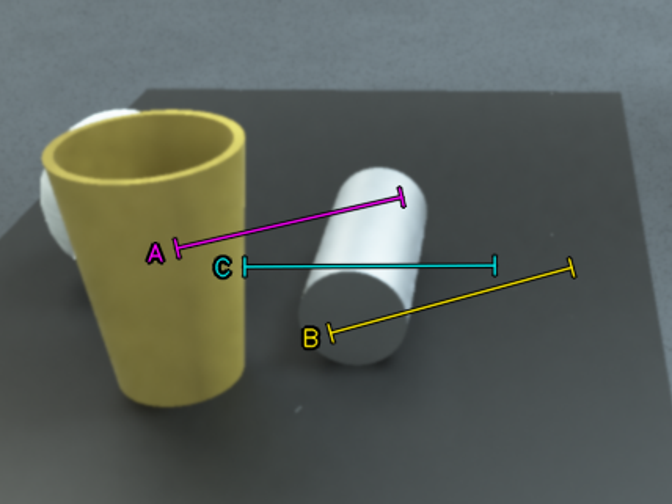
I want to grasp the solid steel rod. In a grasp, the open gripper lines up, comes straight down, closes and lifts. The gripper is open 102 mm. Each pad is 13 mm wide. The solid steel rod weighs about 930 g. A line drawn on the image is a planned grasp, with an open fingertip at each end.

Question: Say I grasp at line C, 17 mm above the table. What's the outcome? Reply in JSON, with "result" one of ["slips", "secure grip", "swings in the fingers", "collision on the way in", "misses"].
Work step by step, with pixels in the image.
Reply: Open fingertips: (244, 266) and (494, 265)
Way in: clear.
The fingers overlap it by 23 mm from their tips.
Width at the pads: 40 mm
Once gripped, the pads press on it head-on.
Weight: about 930 g
Center of mass: (368, 259), 0 mm horizontally from the middle of where it's gripped
The pads can hold that.
Answer: {"result": "secure grip"}
